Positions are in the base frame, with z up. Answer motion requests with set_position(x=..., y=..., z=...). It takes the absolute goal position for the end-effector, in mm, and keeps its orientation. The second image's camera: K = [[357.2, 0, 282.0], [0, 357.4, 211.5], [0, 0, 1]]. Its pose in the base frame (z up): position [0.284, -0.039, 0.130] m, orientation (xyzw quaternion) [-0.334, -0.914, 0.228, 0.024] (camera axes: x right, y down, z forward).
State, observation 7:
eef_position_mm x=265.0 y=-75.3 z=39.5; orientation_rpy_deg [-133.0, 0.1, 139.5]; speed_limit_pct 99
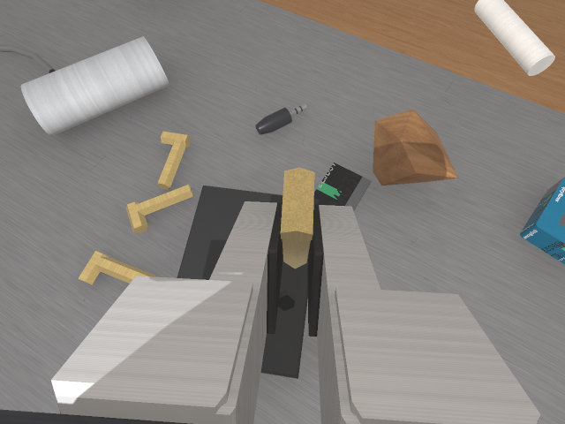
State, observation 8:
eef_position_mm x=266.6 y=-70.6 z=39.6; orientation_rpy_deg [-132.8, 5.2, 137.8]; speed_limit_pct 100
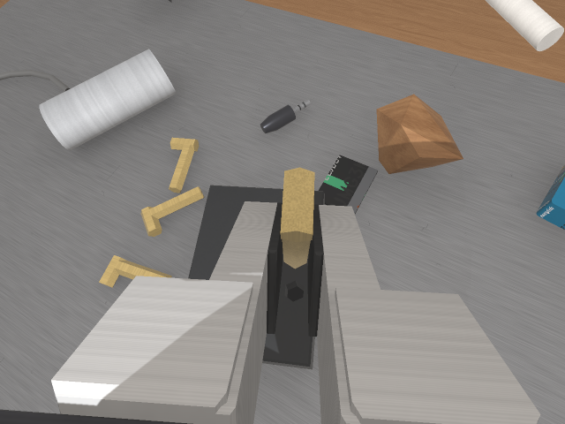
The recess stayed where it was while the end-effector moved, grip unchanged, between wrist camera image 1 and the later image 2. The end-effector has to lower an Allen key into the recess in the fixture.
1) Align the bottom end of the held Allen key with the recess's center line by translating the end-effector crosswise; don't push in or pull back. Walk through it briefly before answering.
Now at x=266.6 y=-70.6 z=39.6
Move by x=3.2 y=-2.0 z=0.0
x: 266.6 + 3.2 = 269.8
y: -70.6 - 2.0 = -72.6
z: 39.6 + 0.0 = 39.6
=> set_position(x=269.8, y=-72.6, z=39.6)
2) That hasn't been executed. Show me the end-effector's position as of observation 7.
x=265.0 y=-75.3 z=39.5
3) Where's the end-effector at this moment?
x=266.6 y=-70.6 z=39.6
